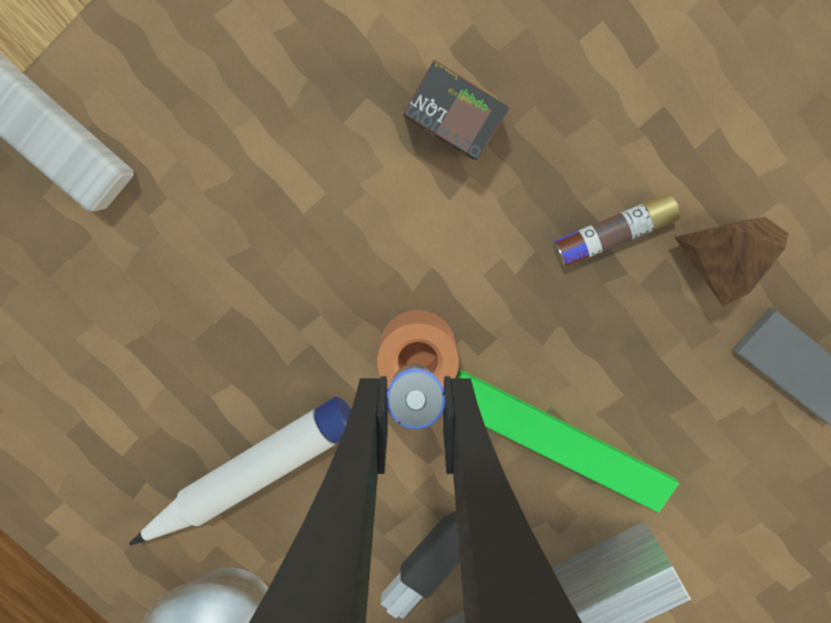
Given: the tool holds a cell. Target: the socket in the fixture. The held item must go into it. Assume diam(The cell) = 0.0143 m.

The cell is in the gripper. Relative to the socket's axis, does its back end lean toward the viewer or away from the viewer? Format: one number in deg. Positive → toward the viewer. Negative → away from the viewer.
17

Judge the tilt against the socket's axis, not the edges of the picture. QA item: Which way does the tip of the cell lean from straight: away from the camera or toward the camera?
The tip leans 17° away from the camera.

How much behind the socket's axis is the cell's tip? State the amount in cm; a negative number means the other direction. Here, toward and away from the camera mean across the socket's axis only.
-0.2

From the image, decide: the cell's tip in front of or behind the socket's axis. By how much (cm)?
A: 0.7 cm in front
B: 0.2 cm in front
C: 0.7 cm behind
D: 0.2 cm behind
B
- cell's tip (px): [414, 386]
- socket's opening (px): [417, 362]
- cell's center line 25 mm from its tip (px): [414, 392]
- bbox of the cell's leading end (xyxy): [391, 363, 436, 409]
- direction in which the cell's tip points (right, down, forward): [-0.01, 0.05, 1.00]
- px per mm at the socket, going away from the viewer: 2.6
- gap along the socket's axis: 3.0 cm
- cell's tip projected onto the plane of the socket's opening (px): [413, 356]
